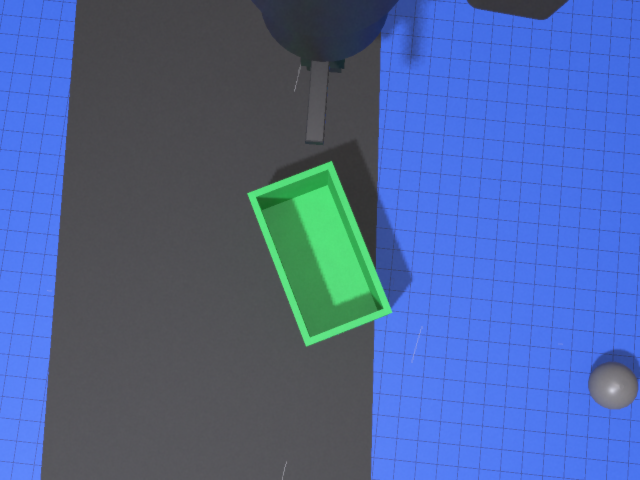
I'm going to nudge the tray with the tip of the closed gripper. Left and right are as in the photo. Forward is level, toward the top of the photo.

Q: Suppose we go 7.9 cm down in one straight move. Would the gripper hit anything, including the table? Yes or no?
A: No
